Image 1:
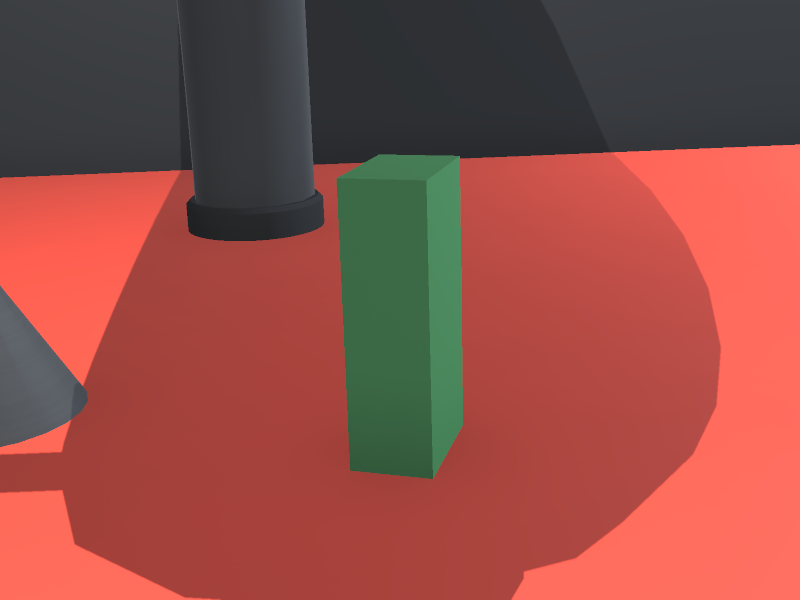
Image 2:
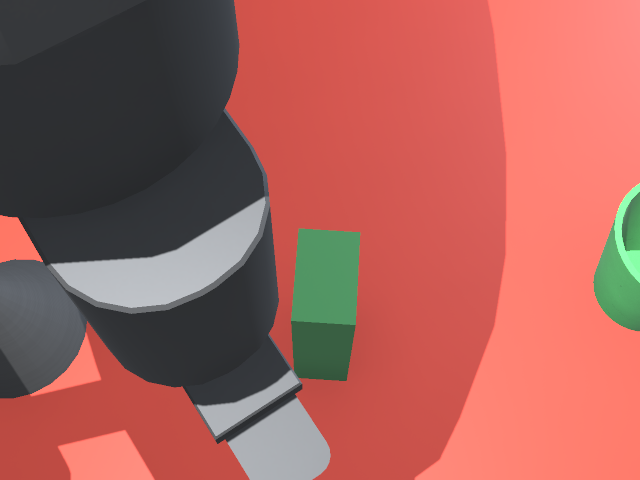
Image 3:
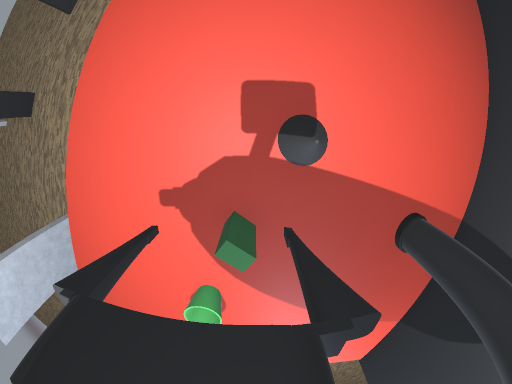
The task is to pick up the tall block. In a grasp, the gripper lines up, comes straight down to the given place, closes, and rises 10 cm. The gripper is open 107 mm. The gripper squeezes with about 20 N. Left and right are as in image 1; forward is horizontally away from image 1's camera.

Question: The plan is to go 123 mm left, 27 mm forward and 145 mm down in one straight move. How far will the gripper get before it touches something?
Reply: About 124 mm
